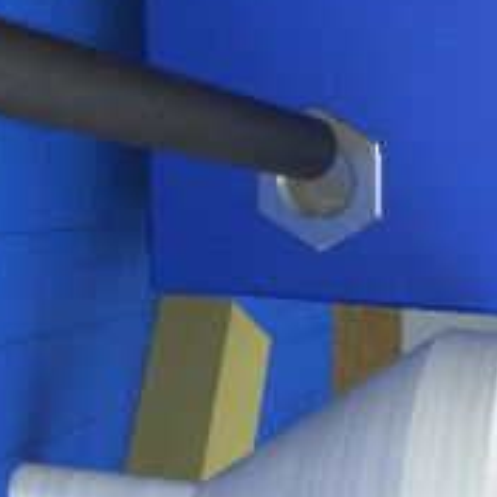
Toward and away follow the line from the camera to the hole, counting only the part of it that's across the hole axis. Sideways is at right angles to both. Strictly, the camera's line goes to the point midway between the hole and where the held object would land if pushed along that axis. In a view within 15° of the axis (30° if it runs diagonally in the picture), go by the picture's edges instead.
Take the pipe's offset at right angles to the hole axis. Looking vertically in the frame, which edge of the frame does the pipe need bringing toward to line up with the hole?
The bottom edge
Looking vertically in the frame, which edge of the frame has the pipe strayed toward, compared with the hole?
The top edge
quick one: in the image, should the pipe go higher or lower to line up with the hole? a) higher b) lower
b
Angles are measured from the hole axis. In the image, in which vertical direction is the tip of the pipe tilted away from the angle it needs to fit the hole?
Down
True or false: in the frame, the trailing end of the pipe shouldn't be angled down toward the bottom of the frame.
False
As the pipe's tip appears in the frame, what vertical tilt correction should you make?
Tip tilted up
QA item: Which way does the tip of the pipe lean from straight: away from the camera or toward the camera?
The tip leans 6° toward the camera.
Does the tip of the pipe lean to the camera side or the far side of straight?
It leans to the camera side, by 6°.
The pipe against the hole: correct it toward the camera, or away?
away
